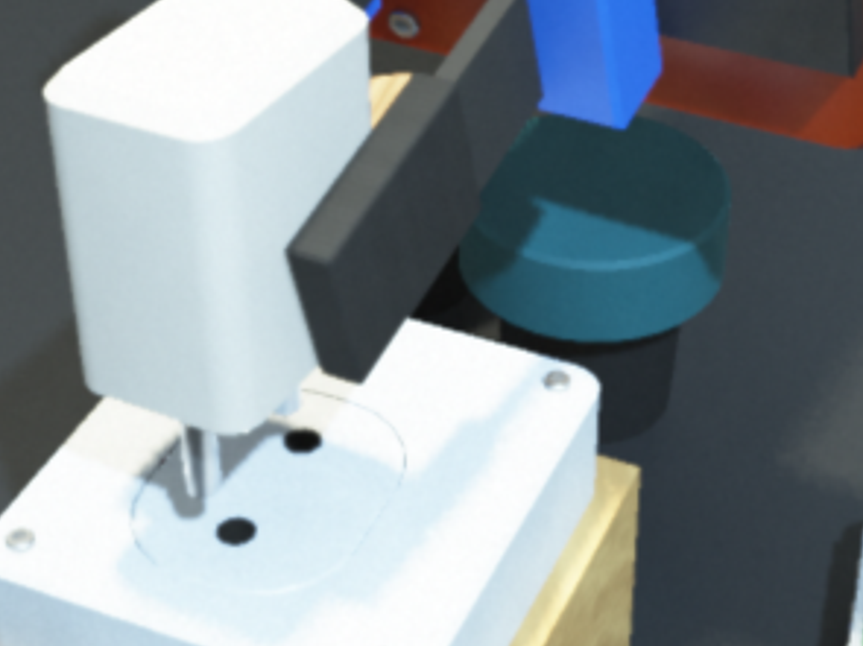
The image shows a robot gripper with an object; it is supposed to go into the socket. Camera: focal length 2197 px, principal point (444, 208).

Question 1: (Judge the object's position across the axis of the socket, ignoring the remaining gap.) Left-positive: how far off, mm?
2.7 mm
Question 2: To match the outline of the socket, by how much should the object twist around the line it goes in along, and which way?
Anticlockwise, 5°.
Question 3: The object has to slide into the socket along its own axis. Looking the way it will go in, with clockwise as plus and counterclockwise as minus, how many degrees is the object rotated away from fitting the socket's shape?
+5°
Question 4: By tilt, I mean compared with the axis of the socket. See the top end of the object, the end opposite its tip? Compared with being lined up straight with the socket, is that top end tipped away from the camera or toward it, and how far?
Away from the camera, 4 degrees.
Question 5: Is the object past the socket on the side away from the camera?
No
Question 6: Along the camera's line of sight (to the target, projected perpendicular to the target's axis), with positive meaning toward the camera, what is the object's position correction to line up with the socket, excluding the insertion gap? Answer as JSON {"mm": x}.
{"mm": -4.2}
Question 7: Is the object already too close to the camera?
Yes
